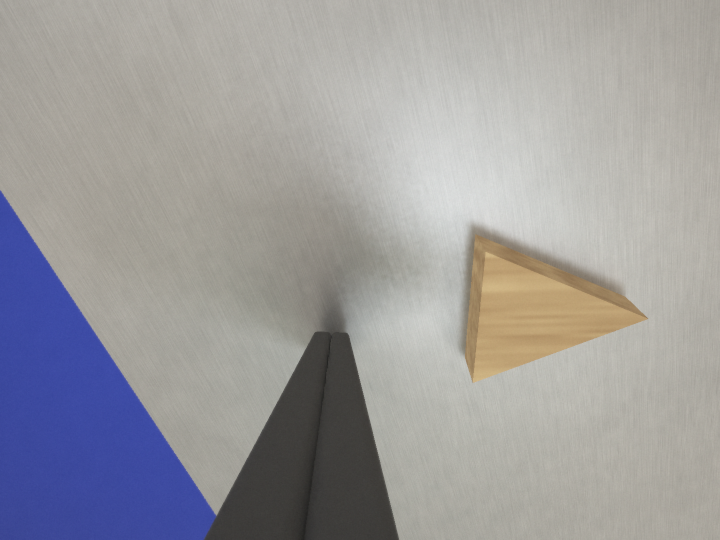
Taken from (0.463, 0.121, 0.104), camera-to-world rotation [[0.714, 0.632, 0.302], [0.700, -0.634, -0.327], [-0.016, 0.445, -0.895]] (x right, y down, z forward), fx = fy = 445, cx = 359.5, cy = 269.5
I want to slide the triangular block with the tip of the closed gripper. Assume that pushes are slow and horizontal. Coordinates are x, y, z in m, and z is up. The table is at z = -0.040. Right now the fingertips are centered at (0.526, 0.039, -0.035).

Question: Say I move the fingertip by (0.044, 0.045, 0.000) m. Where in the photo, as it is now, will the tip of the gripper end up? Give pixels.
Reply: (496, 347)

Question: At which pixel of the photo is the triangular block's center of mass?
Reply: (527, 309)

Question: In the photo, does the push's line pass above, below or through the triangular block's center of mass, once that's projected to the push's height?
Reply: Below it

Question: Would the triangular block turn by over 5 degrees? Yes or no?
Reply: Yes
